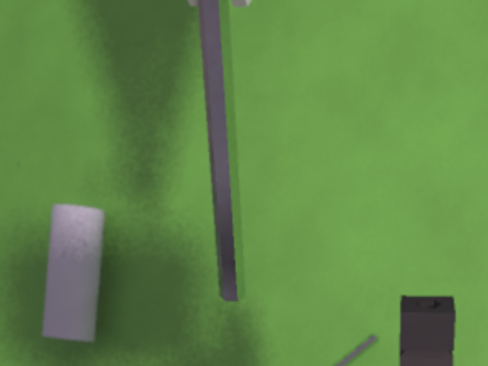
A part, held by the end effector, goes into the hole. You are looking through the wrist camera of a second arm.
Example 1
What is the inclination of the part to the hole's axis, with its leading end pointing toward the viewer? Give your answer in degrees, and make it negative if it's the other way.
-0.5
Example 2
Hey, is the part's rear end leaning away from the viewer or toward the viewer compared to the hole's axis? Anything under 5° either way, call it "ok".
ok
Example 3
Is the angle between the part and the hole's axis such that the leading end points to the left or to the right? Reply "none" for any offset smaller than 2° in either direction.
none
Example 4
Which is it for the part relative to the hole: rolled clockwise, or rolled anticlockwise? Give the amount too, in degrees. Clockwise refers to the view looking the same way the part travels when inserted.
Hard to tell from this view: somewhere between 16.0° clockwise and 12.0° anticlockwise. I'd look again from closer, or from another side.
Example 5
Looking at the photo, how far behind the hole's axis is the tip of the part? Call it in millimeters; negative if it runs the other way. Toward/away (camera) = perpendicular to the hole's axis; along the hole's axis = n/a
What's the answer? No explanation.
3.3
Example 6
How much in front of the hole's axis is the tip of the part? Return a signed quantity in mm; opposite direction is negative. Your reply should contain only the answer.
-3.3
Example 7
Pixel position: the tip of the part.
(232, 298)
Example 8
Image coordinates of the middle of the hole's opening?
(427, 304)
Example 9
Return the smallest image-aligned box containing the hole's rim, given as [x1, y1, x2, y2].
[414, 299, 441, 308]
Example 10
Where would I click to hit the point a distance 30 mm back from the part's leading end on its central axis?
(216, 47)
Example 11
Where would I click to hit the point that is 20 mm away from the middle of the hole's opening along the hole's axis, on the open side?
(432, 142)
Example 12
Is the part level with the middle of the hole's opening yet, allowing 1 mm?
Yes
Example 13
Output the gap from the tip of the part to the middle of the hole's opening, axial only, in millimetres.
0.2 mm
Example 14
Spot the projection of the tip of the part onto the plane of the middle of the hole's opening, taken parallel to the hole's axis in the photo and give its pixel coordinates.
(233, 299)
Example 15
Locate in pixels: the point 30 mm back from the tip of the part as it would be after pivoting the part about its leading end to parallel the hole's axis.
(211, 47)
